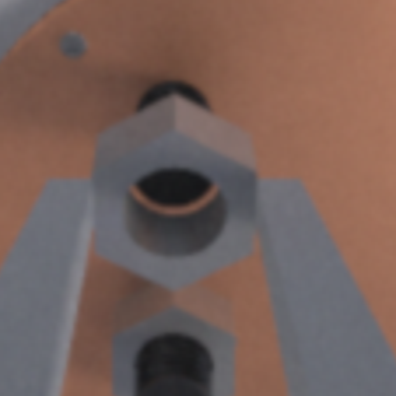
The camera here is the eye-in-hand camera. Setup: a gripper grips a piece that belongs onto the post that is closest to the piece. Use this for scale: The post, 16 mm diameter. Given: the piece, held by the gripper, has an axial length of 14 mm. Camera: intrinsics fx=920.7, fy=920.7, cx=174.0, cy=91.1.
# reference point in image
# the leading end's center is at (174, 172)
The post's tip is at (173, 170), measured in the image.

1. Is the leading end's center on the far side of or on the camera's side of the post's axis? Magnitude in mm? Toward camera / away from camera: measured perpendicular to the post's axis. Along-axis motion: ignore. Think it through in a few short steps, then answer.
Leading end at (174, 172), post at (173, 170)
Gap along the axis ≈ 3.9 mm
Pushed straight on, it lands at (174, 162)
Its miss has a component of 7.6 px towards the camera
Scale that way ≈ 5.24 px/mm
Offset = 7.6 / 5.24 = 1.5 mm
Answer: camera's side, 1.5 mm
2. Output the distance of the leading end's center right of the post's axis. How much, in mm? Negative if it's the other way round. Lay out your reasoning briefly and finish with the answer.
Leading end at (174, 172), post at (173, 170)
Gap along the axis ≈ 3.9 mm
Pushed straight on, it lands at (174, 162)
Its miss has a component of 0.7 px right
Scale that way ≈ 5.7 px/mm
Offset = 0.7 / 5.7 = 0.1 mm
Answer: 0.1
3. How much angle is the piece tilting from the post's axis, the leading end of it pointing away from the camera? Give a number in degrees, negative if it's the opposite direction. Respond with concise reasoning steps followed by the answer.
Leading end at (174, 172)
10 mm back along its center line: (174, 201)
If it were straight, that would be at (174, 197)
The difference has a component of 4.6 px away from the camera
At about 5.63 px/mm, that's 4.6 / 5.63 = 0.8 mm
Its tail end leans asin(0.8 / 10) = 5° that way, so its leading end points towards the camera
Answer: -5
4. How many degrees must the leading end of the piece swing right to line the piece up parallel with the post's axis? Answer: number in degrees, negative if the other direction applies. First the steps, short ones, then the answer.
Leading end at (174, 172)
10 mm back along its center line: (174, 201)
If it were straight, that would be at (174, 197)
The difference has a component of 0.1 px right
At about 6.21 px/mm, that's 0.1 / 6.21 = 0.0 mm
Its tail end leans asin(0.0 / 10) = 0° that way
Answer: 0
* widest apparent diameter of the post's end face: 82 px
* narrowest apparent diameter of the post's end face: 75 px
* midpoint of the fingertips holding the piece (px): (174, 194)
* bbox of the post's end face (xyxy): [132, 132, 214, 207]
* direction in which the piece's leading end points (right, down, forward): [0.00, -0.40, 0.92]
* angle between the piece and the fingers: 8°
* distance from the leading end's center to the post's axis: 1.5 mm
